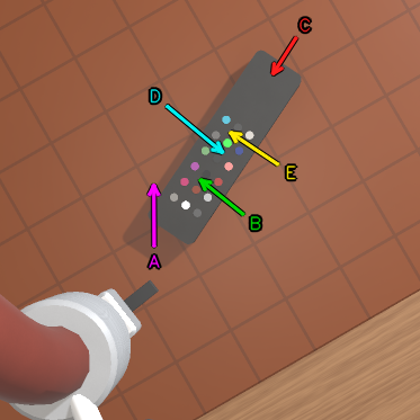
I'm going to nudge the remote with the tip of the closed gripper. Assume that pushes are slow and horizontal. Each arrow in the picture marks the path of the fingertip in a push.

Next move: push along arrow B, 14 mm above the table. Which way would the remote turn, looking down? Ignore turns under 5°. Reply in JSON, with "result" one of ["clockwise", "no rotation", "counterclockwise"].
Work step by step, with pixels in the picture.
The push goes from (242, 214) to (200, 180).
In the picture, it goes mostly left.
The center of mass is at (225, 148).
The push's line passes below the center of mass.
Pushing left, below the center of mass, turns it clockwise.
Answer: {"result": "clockwise"}
